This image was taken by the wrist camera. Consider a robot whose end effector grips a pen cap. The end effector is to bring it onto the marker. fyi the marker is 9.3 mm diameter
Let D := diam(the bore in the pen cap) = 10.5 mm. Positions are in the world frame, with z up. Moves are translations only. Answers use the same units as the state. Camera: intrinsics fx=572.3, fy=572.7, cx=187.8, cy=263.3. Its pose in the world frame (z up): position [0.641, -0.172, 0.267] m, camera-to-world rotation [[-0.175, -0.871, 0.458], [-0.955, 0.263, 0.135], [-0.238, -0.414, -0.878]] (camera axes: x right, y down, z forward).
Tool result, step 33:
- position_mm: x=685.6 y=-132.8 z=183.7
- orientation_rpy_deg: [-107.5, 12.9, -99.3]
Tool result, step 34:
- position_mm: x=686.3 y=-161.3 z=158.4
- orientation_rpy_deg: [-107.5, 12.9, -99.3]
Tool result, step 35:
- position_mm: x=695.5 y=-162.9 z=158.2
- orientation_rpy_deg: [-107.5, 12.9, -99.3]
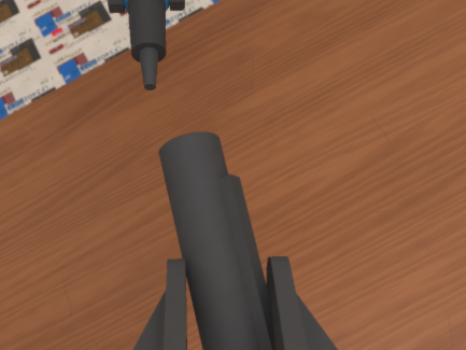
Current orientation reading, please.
[-107.5, 12.9, -99.3]
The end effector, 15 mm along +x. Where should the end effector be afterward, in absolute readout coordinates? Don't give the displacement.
x=710.5 y=-162.9 z=158.2
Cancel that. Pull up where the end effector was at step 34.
x=686.3 y=-161.3 z=158.4
